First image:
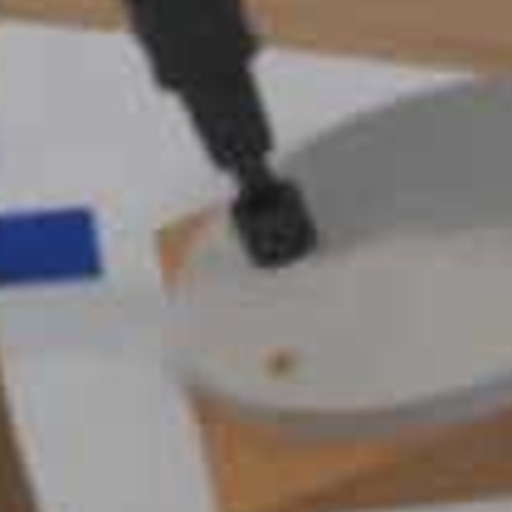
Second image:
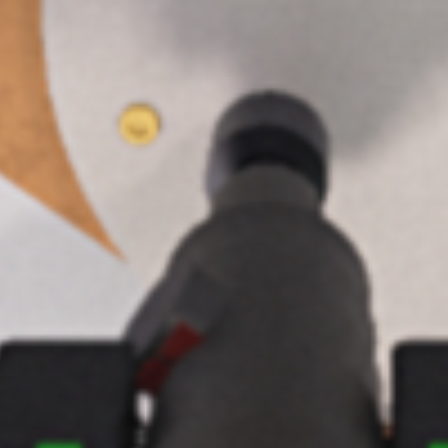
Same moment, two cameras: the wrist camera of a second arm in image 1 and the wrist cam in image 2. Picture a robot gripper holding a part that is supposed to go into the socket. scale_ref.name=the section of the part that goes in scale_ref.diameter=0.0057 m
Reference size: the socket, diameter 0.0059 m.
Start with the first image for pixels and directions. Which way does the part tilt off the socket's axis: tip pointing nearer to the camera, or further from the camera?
further
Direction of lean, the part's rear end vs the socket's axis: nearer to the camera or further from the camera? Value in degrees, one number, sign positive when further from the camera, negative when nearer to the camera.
-2
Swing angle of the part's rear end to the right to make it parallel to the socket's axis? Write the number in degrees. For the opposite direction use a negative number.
-1
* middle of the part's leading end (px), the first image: x=262, y=197
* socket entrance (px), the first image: x=262, y=198
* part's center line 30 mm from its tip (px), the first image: x=193, y=29
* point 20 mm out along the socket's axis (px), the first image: x=214, y=88
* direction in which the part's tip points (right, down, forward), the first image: [0.31, 0.78, 0.55]
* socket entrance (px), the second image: x=266, y=182
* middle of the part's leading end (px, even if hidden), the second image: x=266, y=183
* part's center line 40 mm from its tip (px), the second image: x=265, y=393
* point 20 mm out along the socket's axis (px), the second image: x=256, y=274
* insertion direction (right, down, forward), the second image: [0.00, -0.36, 0.93]
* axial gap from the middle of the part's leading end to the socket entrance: 0.2 mm
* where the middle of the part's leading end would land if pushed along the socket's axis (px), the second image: x=266, y=182
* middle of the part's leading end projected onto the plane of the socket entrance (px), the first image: x=262, y=198
